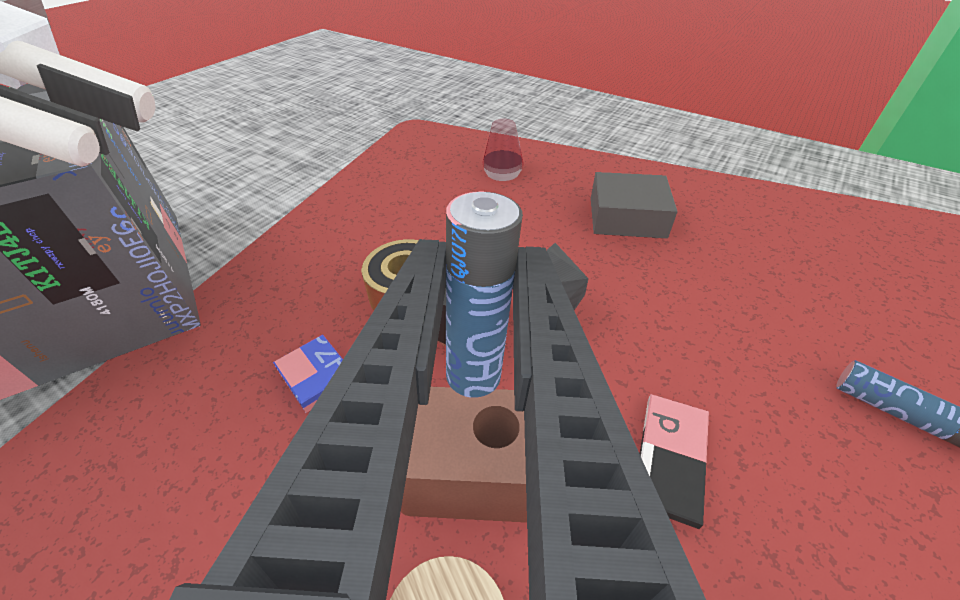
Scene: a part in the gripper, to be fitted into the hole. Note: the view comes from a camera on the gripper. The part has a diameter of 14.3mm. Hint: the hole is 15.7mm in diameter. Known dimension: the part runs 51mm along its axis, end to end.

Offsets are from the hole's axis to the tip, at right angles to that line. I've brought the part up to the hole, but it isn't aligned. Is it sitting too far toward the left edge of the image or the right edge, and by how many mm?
The left edge, 6.5 mm

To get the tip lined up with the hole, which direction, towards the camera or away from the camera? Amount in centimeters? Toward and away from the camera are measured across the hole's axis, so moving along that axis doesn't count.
0.70 cm away

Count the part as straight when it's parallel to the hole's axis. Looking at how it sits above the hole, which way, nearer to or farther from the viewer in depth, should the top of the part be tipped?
Toward the viewer

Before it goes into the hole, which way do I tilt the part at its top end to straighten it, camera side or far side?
Camera side

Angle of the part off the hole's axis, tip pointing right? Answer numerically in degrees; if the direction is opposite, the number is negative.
-4

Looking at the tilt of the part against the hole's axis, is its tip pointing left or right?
left
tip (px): [473, 375]
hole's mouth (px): [496, 426]
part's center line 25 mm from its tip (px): [478, 306]
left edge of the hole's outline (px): [472, 426]
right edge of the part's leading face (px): [500, 376]
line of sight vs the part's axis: 38°
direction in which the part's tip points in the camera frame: [-0.05, 0.73, 0.68]
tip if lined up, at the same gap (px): [497, 353]
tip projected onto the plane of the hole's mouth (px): [476, 446]
